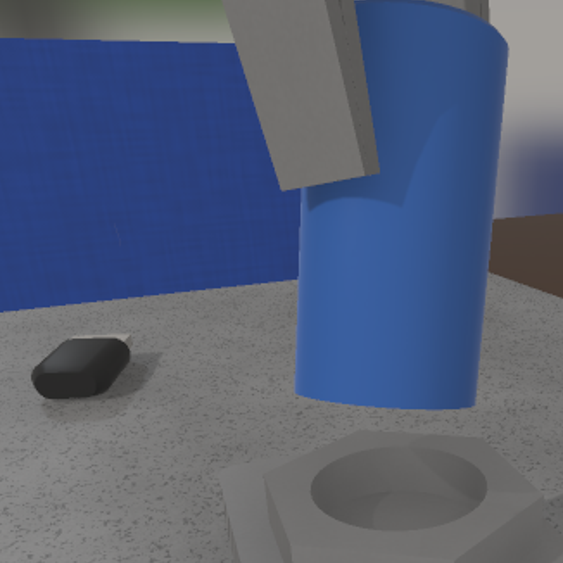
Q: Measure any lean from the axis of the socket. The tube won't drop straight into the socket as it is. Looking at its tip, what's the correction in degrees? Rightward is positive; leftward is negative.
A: +5°

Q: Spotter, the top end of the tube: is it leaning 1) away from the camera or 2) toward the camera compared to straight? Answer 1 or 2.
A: 1

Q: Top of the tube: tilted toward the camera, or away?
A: Away

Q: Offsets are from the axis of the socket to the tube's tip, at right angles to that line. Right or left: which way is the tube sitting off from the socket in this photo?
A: left

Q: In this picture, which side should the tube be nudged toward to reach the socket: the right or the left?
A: It should be nudged toward the right.
